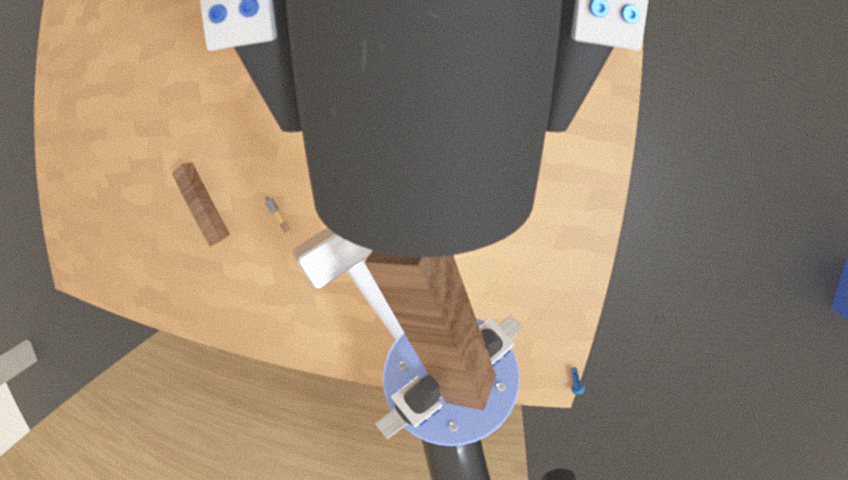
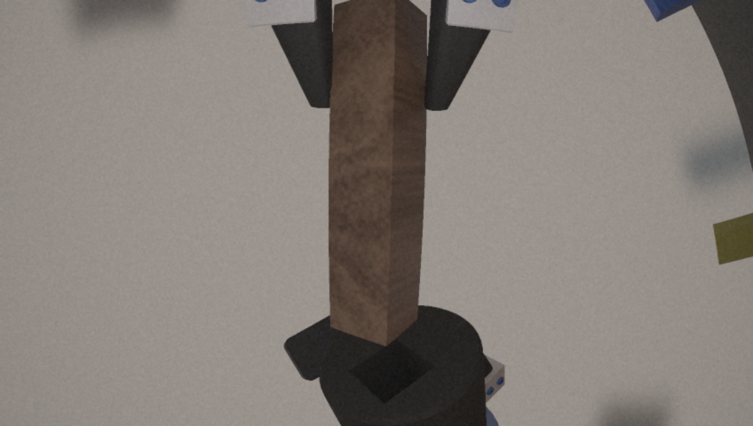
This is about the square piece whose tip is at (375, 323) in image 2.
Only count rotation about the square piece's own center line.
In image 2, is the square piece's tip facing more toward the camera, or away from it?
Away

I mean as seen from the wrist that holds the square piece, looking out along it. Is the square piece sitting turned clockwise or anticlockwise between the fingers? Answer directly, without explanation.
Clockwise

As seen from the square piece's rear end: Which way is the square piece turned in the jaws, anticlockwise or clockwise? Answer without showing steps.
Clockwise

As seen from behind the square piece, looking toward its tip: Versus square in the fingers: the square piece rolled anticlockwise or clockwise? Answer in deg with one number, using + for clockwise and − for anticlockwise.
32
